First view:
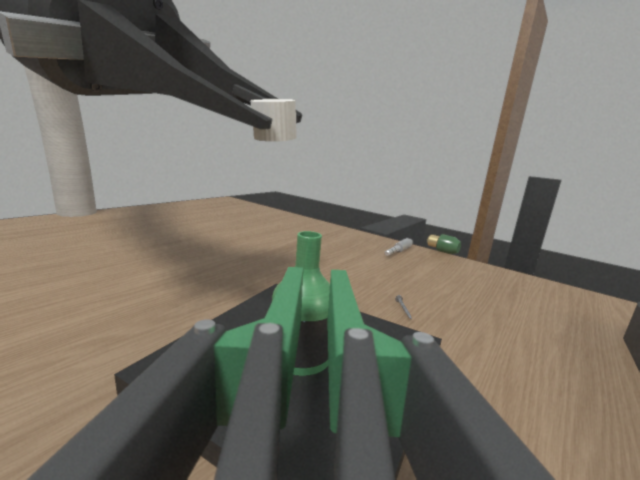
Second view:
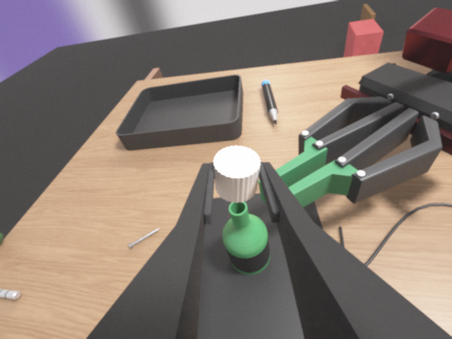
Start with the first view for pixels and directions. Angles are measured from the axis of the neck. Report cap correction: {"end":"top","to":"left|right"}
{"end":"top","to":"right"}
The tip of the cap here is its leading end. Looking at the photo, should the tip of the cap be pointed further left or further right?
It should be pointed further left.
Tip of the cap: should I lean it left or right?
Left.
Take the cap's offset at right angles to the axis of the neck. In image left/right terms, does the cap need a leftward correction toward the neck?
No
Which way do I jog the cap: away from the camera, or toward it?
toward
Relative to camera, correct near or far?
Near
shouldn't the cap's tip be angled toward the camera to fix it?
yes
